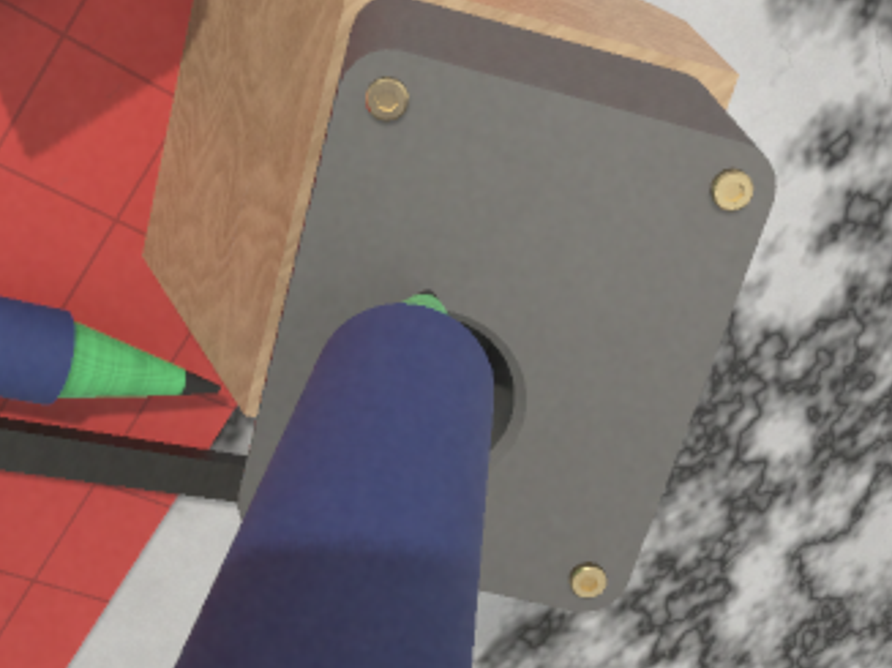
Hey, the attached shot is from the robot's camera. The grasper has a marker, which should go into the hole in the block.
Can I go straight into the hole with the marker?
Not yet. Tilt the marker's rear end 5° right and 5° farther from the camera, pivoting on its leading end. Shift the marker 14.2 mm farther from the camera. Then slide it straight in.

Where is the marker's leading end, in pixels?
(428, 296)

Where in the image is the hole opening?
(425, 402)

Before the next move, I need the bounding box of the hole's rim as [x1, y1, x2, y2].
[336, 320, 514, 480]

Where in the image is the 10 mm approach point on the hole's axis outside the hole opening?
(426, 439)

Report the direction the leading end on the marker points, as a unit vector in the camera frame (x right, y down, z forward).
[0.07, -0.31, 0.95]

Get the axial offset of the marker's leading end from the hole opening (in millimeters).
0.3

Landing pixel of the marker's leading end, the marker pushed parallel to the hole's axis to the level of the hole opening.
(428, 295)

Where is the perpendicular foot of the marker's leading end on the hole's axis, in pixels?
(425, 403)

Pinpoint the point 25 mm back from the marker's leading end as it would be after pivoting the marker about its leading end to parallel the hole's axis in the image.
(431, 384)
